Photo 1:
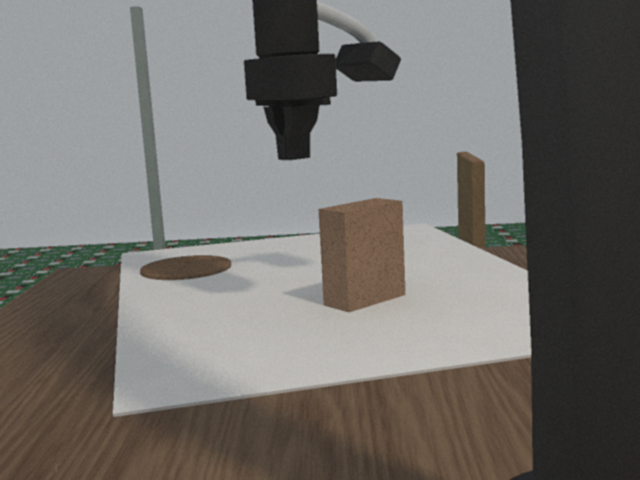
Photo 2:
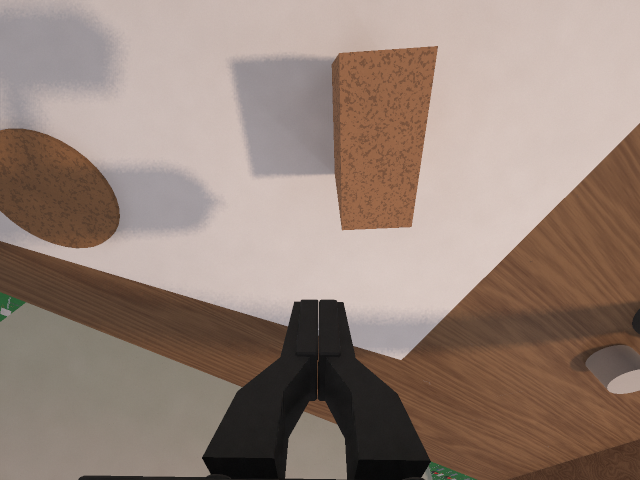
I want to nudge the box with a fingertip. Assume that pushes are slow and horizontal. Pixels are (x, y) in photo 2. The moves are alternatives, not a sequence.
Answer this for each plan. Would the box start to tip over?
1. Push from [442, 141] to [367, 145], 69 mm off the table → Yes.
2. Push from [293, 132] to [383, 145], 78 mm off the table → Yes.
